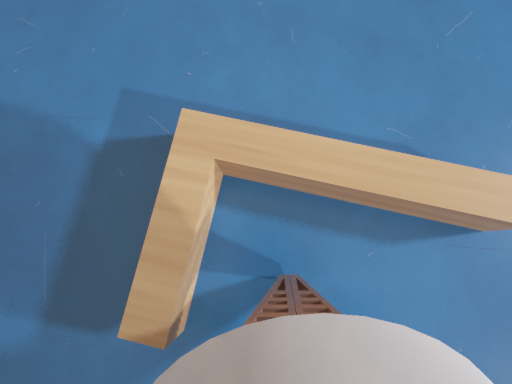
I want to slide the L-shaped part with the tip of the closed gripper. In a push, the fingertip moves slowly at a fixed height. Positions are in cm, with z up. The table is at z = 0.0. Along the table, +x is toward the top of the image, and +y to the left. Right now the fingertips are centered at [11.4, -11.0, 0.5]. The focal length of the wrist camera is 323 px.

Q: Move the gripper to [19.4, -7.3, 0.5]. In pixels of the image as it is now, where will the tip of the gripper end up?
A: [211, 115]

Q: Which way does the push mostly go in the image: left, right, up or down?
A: up

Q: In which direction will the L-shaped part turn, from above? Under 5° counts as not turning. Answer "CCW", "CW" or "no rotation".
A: CW
